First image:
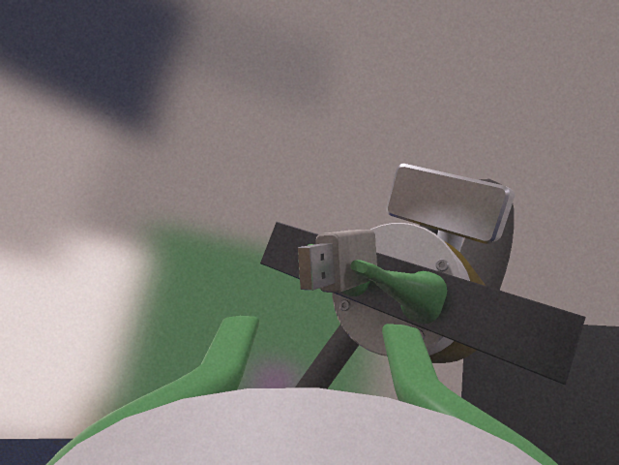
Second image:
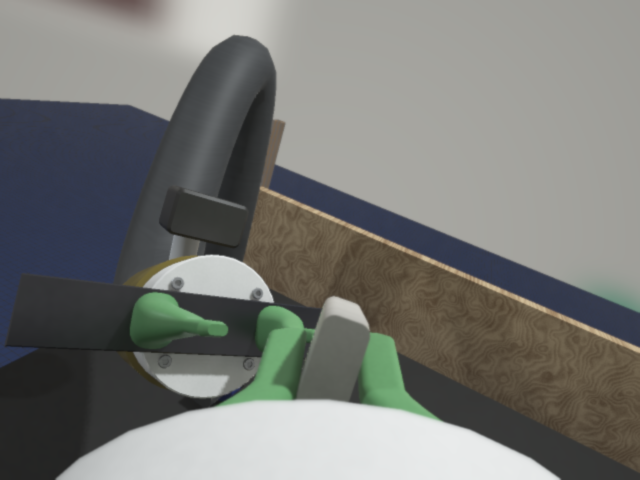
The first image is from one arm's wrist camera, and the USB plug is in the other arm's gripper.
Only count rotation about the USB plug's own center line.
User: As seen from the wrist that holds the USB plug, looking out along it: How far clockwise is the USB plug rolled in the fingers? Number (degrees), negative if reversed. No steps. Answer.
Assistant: 16
